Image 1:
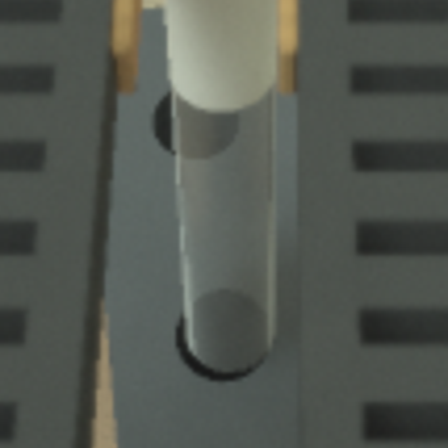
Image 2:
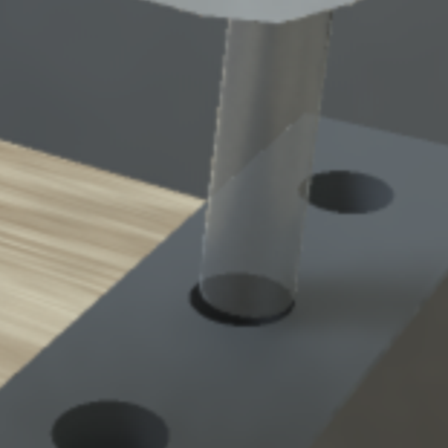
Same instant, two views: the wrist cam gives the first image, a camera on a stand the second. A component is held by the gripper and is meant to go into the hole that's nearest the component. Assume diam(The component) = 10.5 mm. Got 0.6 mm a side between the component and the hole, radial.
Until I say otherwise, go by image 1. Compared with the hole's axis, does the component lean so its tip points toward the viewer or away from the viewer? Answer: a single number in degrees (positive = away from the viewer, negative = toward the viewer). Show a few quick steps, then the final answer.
Tip at (230, 335)
50 mm back along its center line: (223, 76)
If it were straight, that would be at (219, 122)
The difference has a component of 47.8 px away from the viewer
At about 8.8 px/mm, that's 47.8 / 8.8 = 5.4 mm
Its upper end leans asin(5.4 / 50) = 6° that way, so its tip points toward the viewer
=> -6

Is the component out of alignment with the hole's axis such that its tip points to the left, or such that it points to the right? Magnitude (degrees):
1 deg left

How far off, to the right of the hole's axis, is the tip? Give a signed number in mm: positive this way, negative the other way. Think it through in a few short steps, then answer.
Tip at (230, 335), hole at (223, 334)
Gap along the axis ≈ 0.7 mm
Pushed straight in, it lands at (230, 338)
Its miss has a component of 6.3 px to the right
Scale that way ≈ 8.27 px/mm
Offset = 6.3 / 8.27 = 0.8 mm
=> 0.8

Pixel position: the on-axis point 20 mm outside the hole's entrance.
(219, 260)

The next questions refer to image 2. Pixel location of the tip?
(245, 297)

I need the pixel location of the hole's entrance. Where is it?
(241, 299)

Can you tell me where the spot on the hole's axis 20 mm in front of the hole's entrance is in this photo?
(249, 135)

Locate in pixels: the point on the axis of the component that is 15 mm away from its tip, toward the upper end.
(261, 171)

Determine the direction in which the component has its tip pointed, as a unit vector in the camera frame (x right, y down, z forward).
[-0.06, 0.92, 0.38]

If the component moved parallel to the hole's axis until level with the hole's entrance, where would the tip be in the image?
(245, 303)
